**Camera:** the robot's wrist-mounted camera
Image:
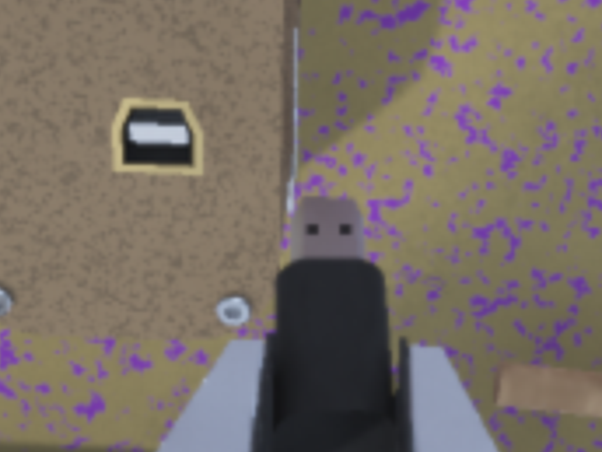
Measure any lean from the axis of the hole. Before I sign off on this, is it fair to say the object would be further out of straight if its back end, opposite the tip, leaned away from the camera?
Yes

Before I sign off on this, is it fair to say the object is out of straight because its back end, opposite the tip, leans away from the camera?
Yes

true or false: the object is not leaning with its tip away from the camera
true

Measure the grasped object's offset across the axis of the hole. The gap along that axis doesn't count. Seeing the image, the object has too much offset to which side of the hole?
The right

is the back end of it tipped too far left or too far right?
right

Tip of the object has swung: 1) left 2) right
1

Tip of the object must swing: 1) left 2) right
2
